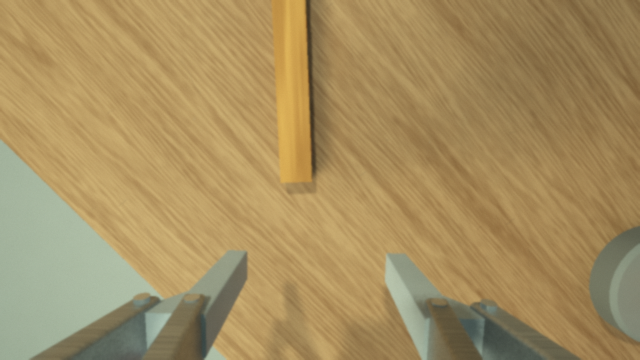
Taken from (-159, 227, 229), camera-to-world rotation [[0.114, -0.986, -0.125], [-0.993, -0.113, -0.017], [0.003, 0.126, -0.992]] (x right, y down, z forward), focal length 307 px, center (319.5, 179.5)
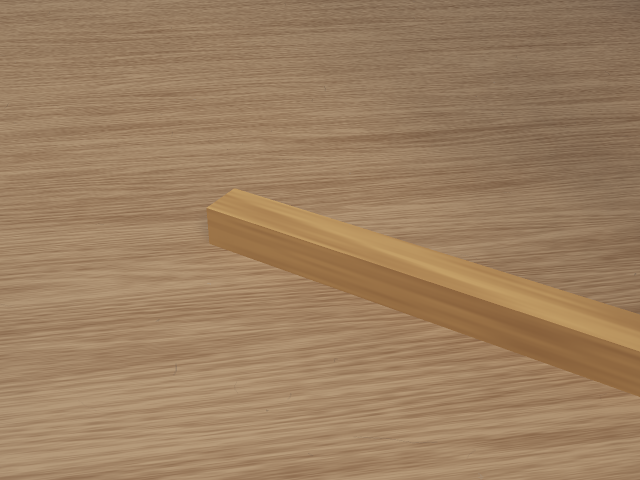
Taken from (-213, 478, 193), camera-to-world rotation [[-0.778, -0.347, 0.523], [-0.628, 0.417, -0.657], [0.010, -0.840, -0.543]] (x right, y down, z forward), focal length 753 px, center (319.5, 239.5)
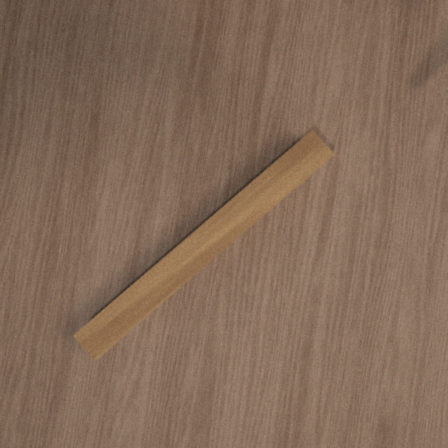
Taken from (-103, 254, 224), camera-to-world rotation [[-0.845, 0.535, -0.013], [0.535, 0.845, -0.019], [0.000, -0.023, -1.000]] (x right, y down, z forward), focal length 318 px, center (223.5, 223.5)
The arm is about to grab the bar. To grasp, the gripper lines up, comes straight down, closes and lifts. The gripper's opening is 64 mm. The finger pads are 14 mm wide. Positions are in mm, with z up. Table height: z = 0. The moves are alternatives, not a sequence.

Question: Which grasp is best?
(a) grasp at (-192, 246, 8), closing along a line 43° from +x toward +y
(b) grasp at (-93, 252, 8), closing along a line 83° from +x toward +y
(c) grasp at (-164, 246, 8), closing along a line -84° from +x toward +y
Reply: (c)

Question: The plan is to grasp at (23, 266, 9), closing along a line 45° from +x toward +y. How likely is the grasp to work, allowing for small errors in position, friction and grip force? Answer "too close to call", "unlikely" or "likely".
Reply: unlikely

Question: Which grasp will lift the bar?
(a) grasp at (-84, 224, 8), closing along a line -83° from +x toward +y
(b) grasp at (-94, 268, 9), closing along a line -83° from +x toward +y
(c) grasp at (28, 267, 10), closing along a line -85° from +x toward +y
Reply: (b)

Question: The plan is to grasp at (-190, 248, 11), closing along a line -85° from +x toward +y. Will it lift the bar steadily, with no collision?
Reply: Yes.

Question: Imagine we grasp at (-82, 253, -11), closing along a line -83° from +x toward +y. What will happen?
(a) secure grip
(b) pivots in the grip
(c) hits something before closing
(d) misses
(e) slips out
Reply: c
